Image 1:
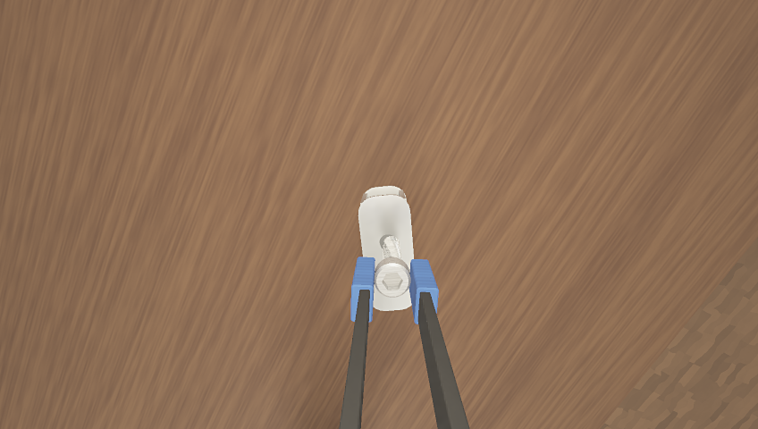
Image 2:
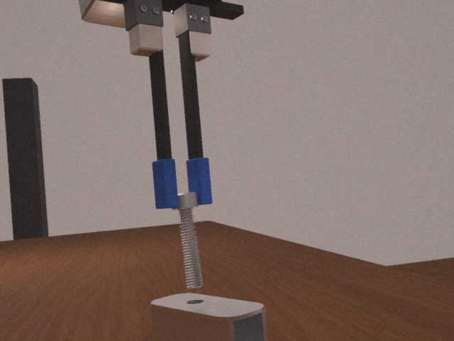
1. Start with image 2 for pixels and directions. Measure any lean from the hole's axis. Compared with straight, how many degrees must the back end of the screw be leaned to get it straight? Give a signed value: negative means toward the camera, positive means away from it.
-2°
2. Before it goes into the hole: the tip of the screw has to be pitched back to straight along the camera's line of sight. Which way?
Away from the lens
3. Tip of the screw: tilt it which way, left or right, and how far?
2° to the left
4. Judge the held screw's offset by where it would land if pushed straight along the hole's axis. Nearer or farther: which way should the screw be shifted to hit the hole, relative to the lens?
Nearer
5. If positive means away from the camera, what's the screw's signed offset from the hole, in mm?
+3 mm
